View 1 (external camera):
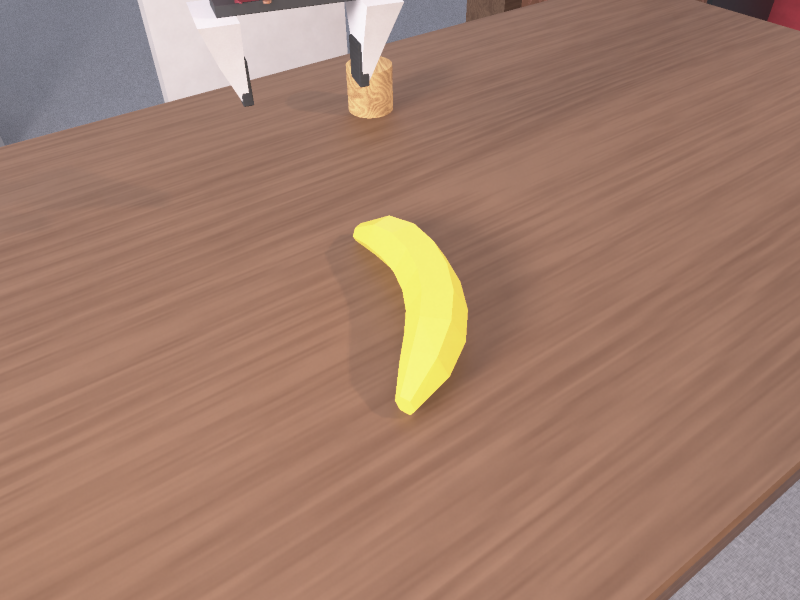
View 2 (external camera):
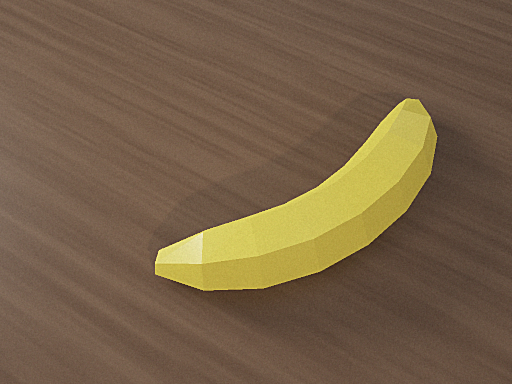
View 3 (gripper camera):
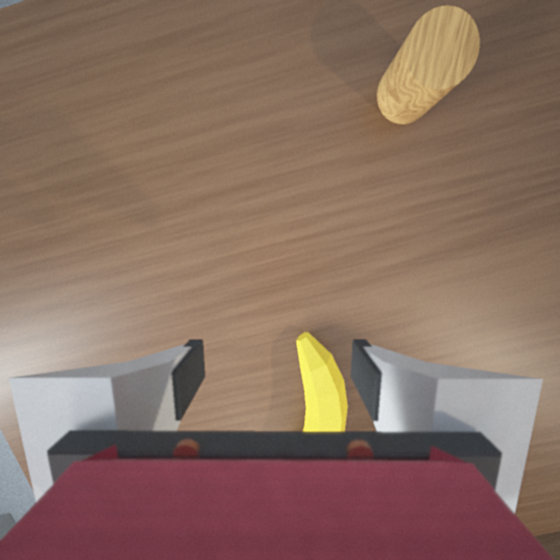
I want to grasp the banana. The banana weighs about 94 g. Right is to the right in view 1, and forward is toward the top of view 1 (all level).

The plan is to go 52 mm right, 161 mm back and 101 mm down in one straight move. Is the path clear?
No.
